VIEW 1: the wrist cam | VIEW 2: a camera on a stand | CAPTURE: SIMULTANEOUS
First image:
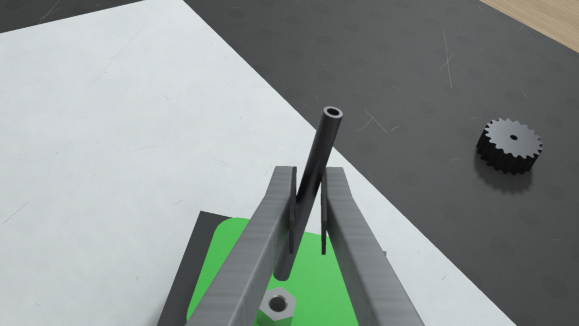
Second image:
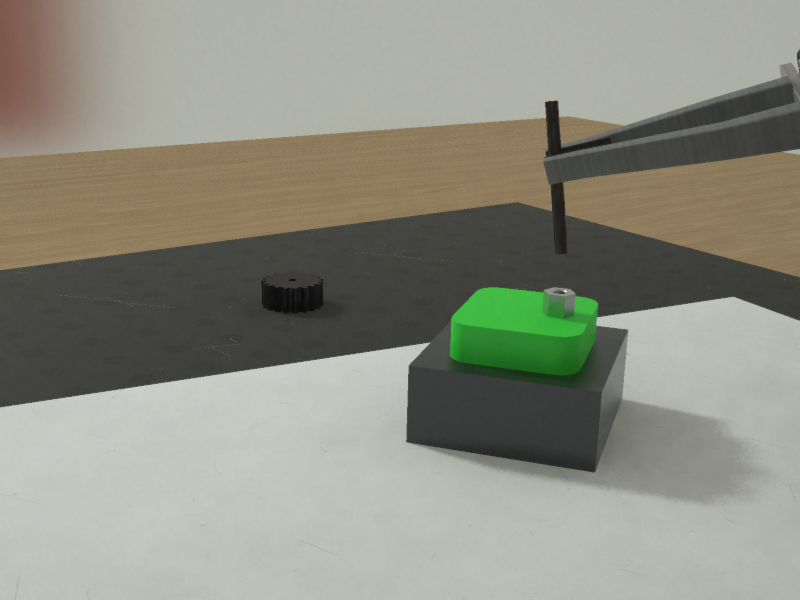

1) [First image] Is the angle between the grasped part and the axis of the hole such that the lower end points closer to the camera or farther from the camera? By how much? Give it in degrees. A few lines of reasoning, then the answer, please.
If it were straight, the grasped part would be seen about 34° from end-on
It's seen about 42° from end-on
Its top leans 42 - 34 = 8° farther from the camera, so its lower end points closer to the camera
Final answer: closer, 8°

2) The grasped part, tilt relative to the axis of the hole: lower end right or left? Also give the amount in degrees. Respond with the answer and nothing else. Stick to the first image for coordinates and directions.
left, 4°

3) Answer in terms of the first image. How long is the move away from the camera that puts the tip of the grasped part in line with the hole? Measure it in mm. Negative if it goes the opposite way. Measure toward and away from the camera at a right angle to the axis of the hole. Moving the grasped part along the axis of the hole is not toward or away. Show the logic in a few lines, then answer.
The first image: lower end at (281,274), hole at (277,303)
The second image: lower end at (561,253), hole at (559,291)
Let g be the gap along the axis, d the offset away from the first image's camera, and s the offset to the right in the first image
s ≈ -1.0 mm
In the first image it looks 10.2 mm out along the axis: 0.52 g + 0.86 d = 10.2
In the second image it looks 18.4 mm out along the axis: 0.96 g + 0.04 d + 0.27 s = 18.4
Solving: g = 19.4 mm, d = 0.1 mm
Final answer: -0.1

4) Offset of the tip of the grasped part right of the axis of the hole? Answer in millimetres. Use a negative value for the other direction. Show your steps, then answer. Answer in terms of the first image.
Lower end at (281,274), hole at (277,303)
Gap along the axis ≈ 19.4 mm
Pushed straight in, it lands at (275,302)
Its miss has a component of 2.7 px left
Scale that way ≈ 2.56 px/mm
Offset = 2.7 / 2.56 = 1.1 mm
Final answer: -1.1
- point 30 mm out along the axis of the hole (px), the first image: (287,259)
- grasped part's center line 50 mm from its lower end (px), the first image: (314,170)
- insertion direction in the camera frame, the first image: [-0.12, 0.69, 0.71]
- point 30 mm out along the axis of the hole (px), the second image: (563,231)
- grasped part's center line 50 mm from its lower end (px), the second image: (554,148)
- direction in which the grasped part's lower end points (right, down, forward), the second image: [0.09, 0.98, 0.17]
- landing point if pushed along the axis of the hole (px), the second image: (558,292)
